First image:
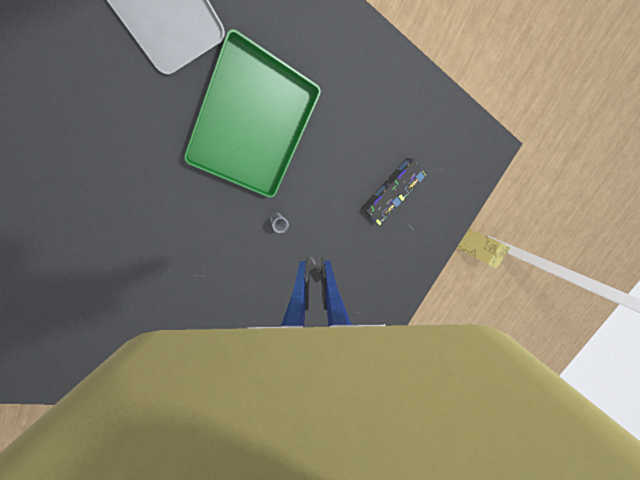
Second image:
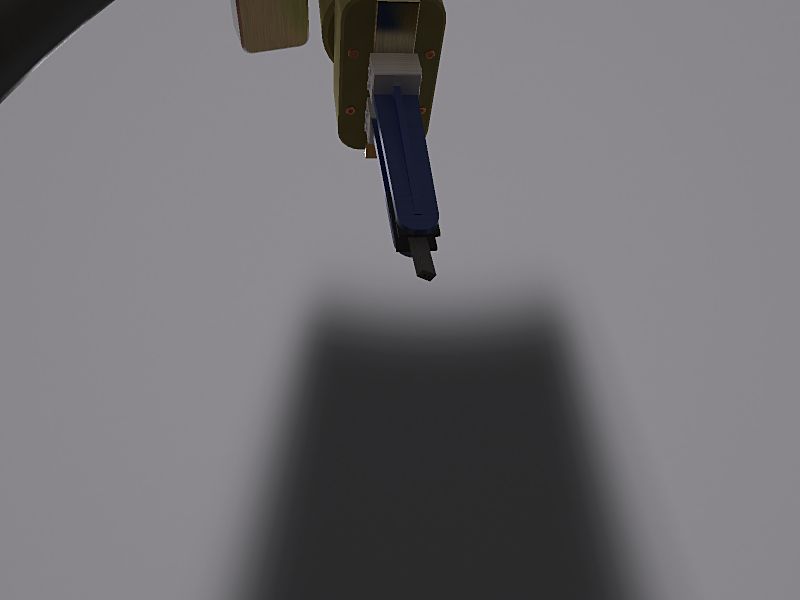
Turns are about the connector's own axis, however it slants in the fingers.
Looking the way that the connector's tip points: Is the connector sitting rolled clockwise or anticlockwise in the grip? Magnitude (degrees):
Anticlockwise, 31°

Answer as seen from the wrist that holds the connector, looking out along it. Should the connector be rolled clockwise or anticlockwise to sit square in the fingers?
Clockwise

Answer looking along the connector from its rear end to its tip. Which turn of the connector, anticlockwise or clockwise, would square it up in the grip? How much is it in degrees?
Clockwise, 31°
